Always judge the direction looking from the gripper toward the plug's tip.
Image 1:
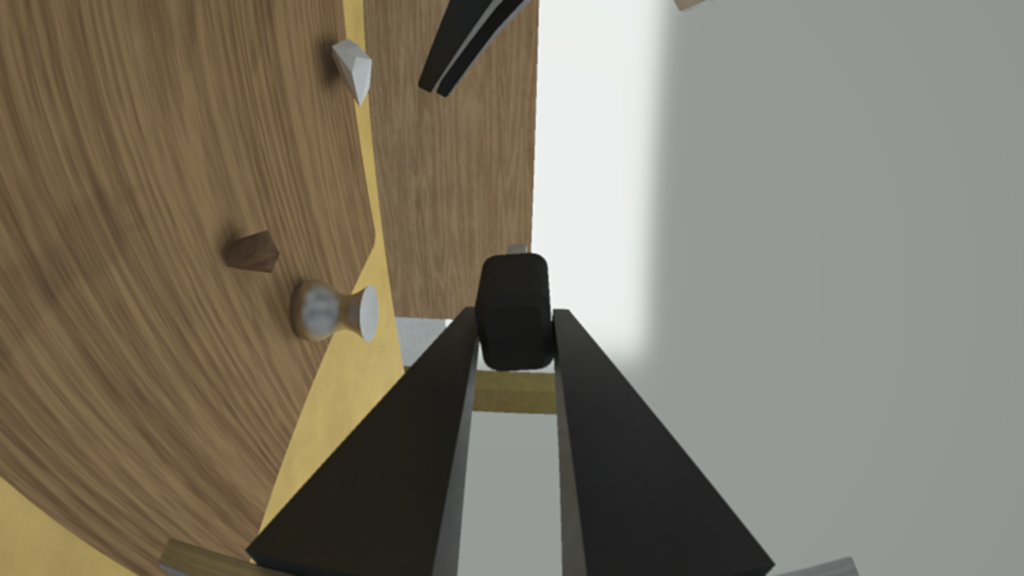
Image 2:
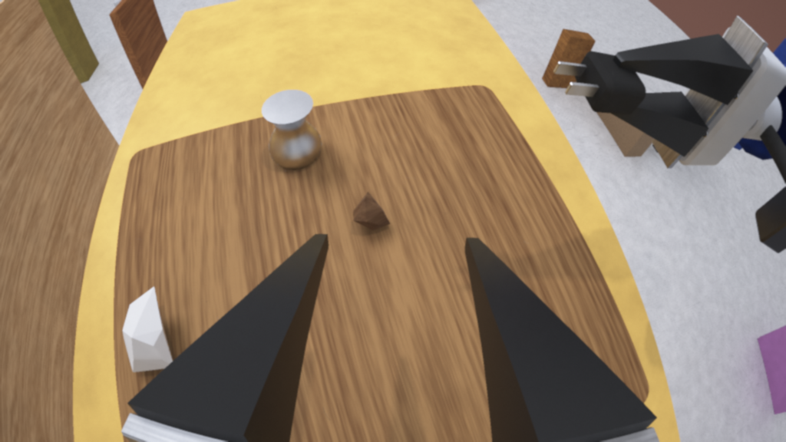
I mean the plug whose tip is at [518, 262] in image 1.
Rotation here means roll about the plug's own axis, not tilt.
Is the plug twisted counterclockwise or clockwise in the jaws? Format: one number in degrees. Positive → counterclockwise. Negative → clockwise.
7
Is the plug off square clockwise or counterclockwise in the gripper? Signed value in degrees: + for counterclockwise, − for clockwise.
7
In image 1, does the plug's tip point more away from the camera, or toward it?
away
